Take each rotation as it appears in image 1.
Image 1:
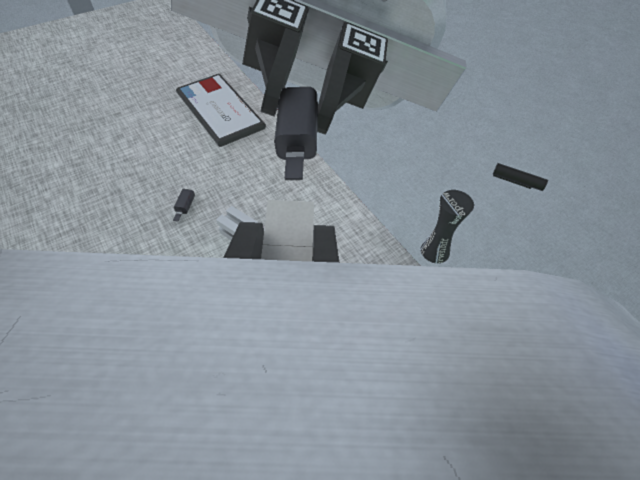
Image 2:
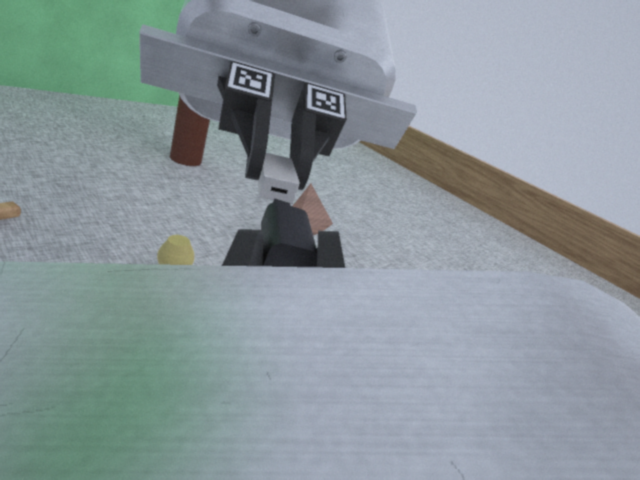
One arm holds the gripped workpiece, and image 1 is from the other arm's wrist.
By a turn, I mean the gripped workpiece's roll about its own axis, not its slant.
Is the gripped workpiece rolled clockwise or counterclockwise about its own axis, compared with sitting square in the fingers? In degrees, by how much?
20.3° counterclockwise

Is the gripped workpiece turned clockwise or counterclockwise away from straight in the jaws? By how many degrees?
20.3° counterclockwise

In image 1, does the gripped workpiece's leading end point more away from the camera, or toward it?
Toward
